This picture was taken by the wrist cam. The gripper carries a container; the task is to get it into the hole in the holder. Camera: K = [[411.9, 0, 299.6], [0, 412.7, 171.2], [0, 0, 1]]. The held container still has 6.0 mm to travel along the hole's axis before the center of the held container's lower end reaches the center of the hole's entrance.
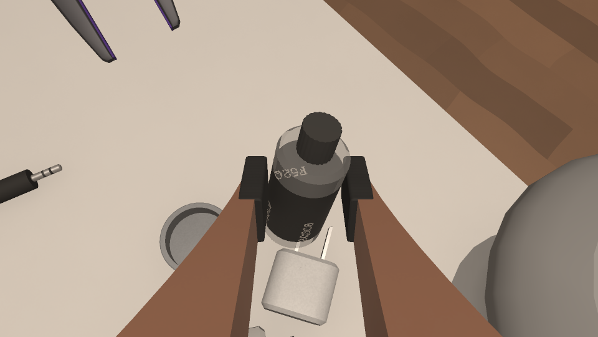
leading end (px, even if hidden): [291, 222]
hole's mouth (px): [197, 237]
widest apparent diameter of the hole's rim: 65 px
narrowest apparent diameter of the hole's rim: 60 px
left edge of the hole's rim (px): [165, 237]
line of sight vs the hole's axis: 15 degrees
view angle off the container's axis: 31 degrees
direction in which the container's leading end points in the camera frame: [-0.18, 0.59, 0.79]
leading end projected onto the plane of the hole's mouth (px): [290, 225]
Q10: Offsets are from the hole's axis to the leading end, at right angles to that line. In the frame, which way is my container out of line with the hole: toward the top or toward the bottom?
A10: top
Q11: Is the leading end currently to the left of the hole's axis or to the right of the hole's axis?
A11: right
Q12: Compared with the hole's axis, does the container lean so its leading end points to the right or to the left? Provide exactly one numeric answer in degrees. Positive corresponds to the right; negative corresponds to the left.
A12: -6
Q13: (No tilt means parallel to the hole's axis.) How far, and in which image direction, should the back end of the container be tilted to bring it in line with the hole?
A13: 6° to the left
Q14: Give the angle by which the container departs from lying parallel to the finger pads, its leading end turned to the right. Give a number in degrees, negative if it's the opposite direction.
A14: -10
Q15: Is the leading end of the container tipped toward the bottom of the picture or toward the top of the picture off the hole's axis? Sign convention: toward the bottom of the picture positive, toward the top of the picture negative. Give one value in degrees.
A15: 16
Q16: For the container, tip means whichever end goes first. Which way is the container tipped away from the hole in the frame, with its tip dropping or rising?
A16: dropping
